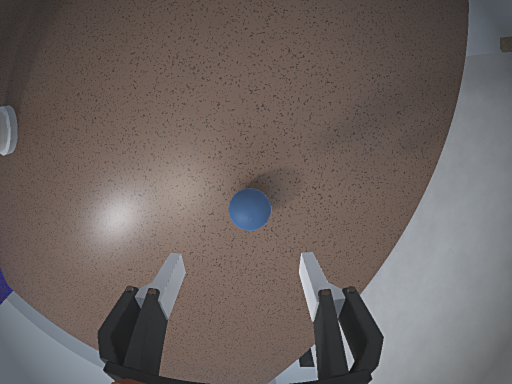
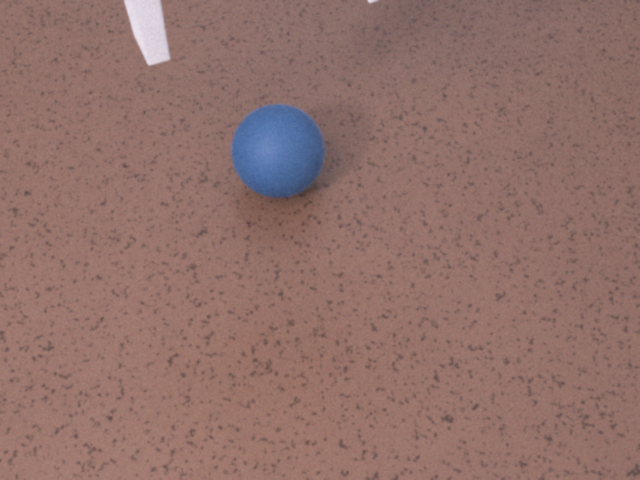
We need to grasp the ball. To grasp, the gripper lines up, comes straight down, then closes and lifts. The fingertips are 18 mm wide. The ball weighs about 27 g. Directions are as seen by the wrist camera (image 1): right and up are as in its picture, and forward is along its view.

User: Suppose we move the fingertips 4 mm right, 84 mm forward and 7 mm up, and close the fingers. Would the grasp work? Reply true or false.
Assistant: false
